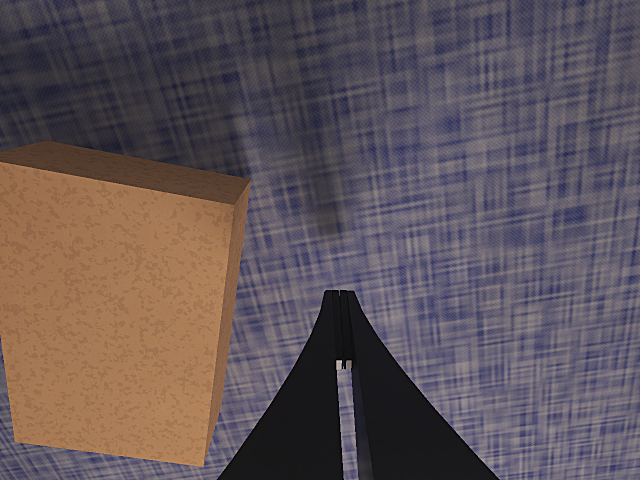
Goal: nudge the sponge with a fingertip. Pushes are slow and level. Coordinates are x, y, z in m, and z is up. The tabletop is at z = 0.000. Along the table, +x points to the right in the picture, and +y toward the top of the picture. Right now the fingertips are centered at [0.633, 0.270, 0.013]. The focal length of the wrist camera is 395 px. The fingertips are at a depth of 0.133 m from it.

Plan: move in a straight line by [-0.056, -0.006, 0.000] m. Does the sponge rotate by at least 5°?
No

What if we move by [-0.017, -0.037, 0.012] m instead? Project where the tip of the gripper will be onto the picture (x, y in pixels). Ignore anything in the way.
[290, 404]
